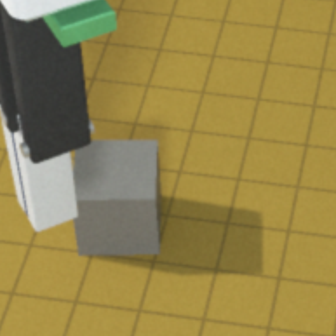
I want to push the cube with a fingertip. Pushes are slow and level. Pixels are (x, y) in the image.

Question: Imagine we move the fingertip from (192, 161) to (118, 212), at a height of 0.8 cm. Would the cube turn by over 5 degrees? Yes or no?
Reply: No
